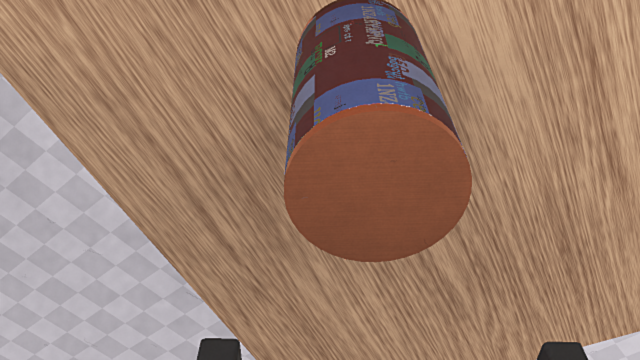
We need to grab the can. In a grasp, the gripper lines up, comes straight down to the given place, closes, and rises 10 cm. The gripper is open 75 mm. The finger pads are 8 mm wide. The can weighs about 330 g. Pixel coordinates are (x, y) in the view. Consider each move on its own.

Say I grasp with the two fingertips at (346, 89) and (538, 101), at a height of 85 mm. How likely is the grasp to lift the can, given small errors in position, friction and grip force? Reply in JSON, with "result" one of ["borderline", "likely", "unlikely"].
{"result": "unlikely"}

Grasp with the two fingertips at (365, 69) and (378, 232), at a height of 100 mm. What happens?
It's held firmly, and lifts cleanly.

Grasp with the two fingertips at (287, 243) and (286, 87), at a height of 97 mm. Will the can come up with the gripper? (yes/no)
no

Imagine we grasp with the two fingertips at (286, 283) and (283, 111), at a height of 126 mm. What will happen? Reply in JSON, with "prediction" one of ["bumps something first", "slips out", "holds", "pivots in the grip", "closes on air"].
{"prediction": "closes on air"}

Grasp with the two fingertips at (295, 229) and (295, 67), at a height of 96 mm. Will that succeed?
No

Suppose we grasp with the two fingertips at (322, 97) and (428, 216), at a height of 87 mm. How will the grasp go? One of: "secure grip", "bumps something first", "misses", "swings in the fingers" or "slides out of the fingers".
bumps something first

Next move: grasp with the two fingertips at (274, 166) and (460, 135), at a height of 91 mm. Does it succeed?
Yes.

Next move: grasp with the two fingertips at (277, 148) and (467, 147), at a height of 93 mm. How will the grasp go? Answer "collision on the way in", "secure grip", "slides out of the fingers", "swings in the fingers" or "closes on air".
secure grip

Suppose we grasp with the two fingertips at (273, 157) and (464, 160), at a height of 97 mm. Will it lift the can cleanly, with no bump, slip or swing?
Yes.

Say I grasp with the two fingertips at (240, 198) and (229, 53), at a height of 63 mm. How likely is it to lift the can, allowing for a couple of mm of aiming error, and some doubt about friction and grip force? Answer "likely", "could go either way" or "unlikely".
unlikely

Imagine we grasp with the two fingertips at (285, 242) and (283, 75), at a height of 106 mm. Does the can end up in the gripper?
No.

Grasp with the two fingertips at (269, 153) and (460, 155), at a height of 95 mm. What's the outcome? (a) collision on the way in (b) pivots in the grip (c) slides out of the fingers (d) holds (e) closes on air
d

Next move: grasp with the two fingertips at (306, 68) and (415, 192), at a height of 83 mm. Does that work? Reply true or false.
true
